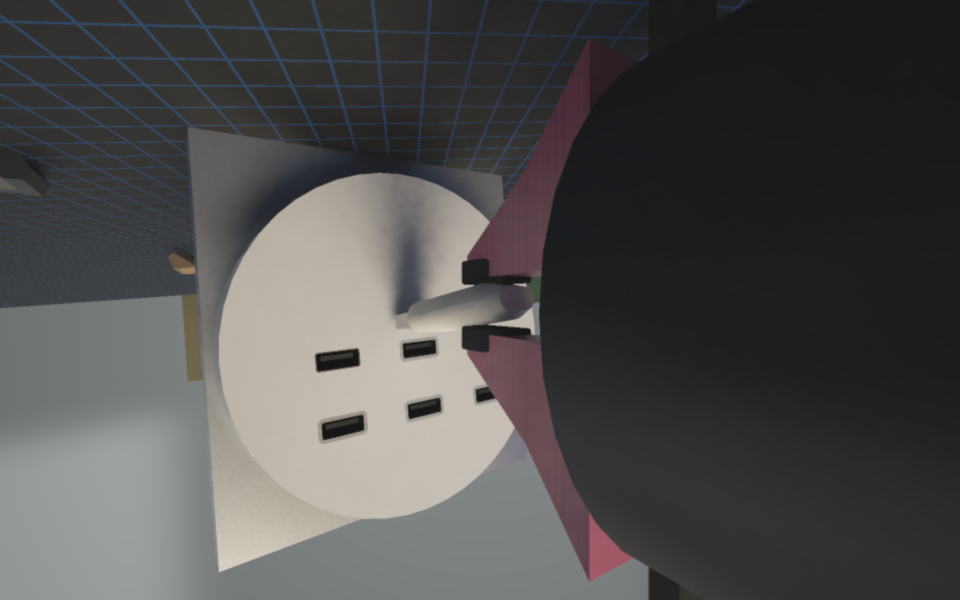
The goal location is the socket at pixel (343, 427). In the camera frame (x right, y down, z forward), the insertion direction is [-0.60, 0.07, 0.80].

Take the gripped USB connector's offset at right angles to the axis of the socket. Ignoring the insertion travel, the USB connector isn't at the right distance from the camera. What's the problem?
It's too far from the camera.

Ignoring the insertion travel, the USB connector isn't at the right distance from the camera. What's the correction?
Bring it closer to the camera.

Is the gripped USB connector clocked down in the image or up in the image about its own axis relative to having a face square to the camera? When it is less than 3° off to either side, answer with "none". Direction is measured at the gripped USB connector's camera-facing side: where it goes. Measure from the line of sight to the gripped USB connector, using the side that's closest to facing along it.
Up

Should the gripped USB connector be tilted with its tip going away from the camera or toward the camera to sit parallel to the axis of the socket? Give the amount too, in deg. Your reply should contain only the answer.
Away, 1.4°

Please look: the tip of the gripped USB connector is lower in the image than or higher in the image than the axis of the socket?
Higher

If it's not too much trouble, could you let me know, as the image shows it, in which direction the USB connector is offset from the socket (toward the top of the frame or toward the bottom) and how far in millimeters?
Toward the top of the frame, 34.2 mm

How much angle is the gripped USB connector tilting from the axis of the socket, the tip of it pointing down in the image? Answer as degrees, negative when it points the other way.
+5.2

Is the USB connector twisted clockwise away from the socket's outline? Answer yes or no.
Yes

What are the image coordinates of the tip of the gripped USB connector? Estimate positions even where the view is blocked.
[412, 321]

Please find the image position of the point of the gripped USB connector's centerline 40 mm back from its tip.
[492, 303]

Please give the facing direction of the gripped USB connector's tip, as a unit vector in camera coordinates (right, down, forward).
[-0.62, 0.15, 0.77]

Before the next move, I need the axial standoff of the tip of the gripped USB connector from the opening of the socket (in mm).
1.9 mm

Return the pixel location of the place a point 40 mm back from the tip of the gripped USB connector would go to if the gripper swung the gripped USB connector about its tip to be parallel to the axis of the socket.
[487, 316]

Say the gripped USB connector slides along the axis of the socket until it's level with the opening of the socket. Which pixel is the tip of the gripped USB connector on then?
[409, 322]

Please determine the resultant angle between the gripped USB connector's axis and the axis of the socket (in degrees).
5.3°
